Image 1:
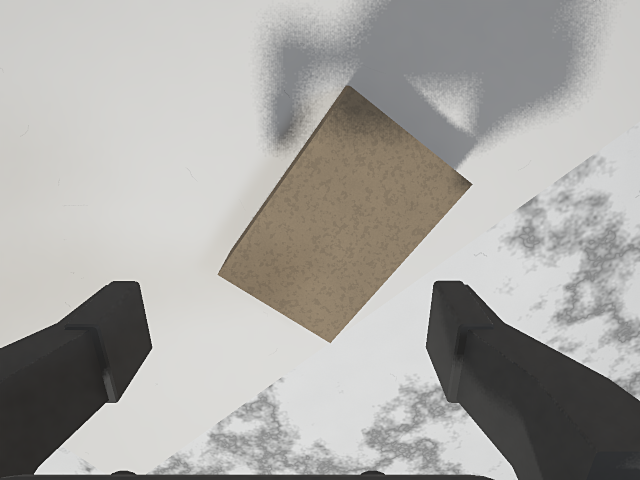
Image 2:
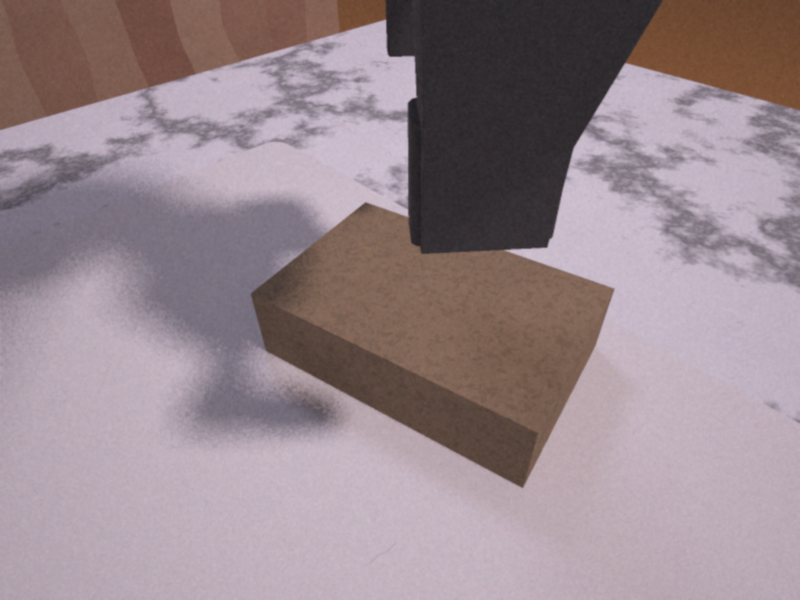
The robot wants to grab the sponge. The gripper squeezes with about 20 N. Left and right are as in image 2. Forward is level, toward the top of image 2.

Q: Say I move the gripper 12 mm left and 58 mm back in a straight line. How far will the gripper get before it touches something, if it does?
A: All the way
